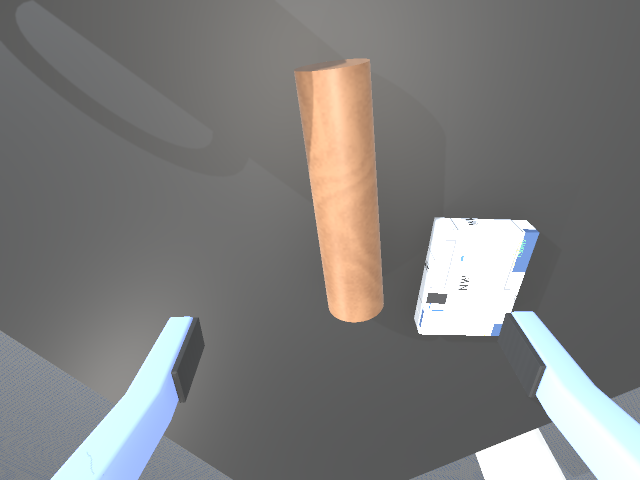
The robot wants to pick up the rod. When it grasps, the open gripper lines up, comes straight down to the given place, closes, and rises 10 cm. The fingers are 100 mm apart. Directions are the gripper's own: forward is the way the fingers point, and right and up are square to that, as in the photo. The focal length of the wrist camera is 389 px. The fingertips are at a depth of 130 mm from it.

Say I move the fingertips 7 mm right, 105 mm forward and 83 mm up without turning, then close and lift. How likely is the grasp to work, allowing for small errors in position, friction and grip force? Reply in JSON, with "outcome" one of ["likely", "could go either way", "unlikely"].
{"outcome": "unlikely"}
